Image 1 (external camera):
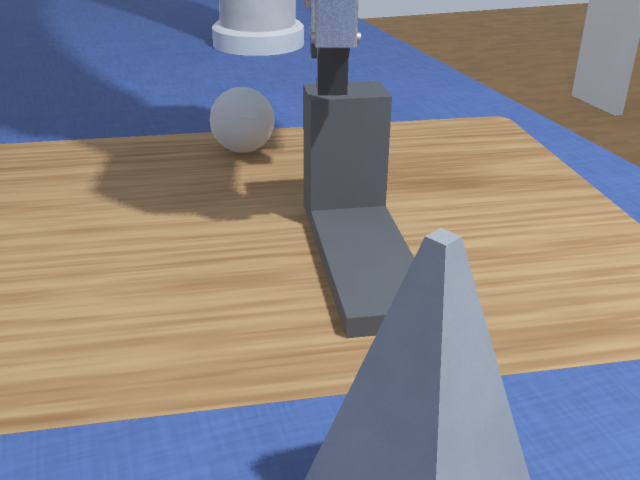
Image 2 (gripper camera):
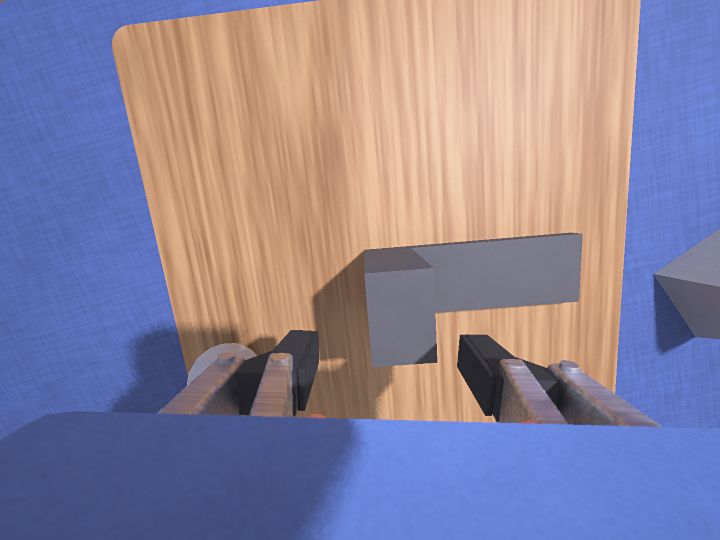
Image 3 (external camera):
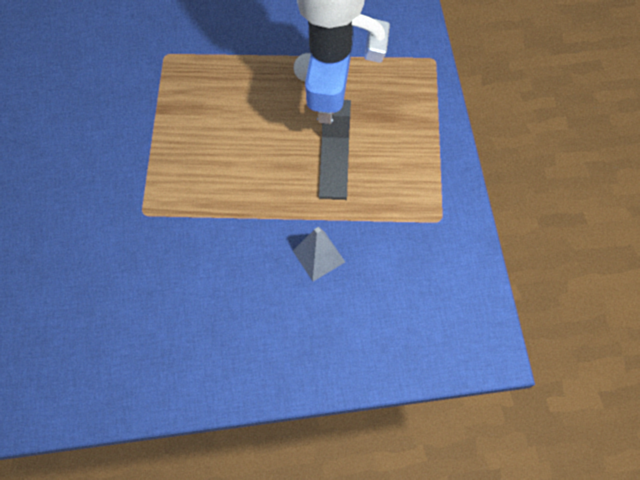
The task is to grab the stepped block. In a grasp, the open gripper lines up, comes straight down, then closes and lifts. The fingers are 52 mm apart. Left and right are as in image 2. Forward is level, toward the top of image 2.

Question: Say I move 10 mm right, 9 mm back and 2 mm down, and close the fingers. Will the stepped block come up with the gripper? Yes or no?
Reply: No

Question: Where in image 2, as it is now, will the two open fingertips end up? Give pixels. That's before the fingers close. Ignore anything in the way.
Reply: [346, 367] and [480, 370]

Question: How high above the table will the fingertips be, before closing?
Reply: 73 mm

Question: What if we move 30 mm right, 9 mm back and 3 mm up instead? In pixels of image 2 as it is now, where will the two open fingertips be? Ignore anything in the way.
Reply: [399, 375] and [540, 378]

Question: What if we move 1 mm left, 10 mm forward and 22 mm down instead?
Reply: [323, 304] and [441, 307]

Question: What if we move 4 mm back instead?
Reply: [319, 357] and [457, 361]

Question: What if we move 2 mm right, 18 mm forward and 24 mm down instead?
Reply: [329, 283] and [447, 286]

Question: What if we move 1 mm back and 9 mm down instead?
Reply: [321, 340] and [449, 343]

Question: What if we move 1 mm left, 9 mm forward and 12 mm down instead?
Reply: [319, 313] and [447, 316]

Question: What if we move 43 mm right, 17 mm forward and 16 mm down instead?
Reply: [427, 292] and [553, 295]

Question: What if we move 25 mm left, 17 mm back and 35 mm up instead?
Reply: [210, 458] and [398, 463]
